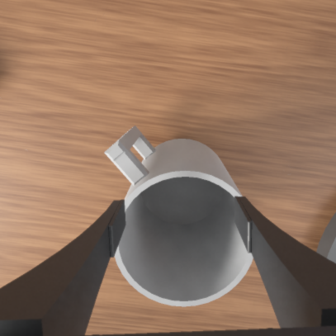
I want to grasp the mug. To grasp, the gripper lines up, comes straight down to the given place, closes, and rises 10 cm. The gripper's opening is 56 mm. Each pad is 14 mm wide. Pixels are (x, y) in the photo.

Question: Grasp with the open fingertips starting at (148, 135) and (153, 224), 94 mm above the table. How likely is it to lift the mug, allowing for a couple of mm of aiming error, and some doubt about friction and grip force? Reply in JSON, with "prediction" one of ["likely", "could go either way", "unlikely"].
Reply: {"prediction": "likely"}
